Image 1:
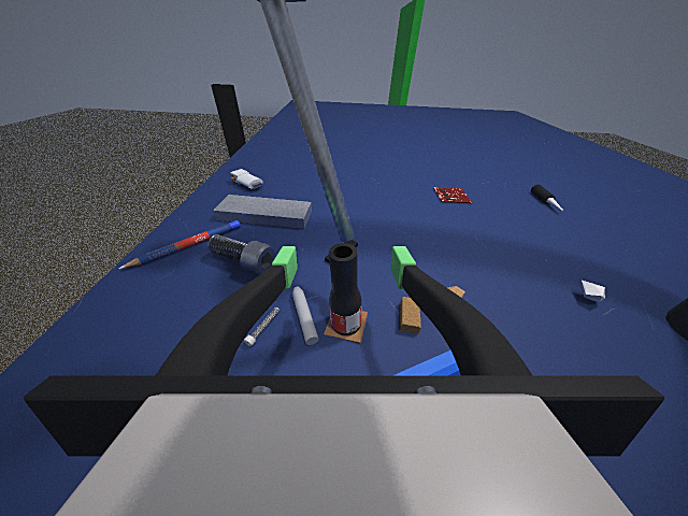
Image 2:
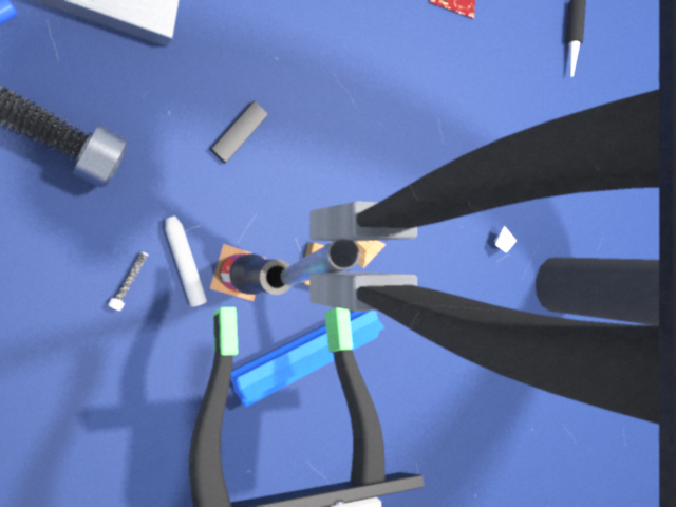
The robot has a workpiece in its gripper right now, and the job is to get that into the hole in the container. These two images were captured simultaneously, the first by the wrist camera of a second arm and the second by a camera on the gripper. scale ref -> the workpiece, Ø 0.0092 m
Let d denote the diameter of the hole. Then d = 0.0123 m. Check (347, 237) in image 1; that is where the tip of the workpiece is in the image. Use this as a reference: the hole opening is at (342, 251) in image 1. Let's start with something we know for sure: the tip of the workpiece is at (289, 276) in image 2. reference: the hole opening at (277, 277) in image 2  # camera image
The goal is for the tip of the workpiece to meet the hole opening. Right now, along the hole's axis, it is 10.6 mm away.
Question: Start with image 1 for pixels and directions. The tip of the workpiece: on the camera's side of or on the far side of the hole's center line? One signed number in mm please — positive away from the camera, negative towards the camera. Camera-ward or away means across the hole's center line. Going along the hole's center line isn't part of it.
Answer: 0.6
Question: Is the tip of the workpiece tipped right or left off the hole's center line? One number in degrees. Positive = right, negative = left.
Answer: 14
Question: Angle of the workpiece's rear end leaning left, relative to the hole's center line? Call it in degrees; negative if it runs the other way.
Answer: 14
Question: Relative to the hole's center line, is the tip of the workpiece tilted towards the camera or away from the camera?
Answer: towards
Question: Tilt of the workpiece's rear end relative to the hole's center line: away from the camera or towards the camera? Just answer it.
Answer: away
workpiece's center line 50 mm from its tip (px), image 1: (321, 154)
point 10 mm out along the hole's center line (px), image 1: (342, 239)
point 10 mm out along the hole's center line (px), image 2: (283, 277)
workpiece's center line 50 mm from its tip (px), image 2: (304, 270)
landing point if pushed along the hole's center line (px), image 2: (282, 275)
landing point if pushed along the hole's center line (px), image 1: (347, 251)
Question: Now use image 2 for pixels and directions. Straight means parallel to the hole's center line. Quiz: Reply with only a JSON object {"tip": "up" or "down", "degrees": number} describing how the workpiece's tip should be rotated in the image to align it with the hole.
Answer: {"tip": "up", "degrees": 4}
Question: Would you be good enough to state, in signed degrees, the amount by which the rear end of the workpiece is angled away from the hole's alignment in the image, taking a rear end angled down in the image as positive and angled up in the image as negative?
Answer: -4°
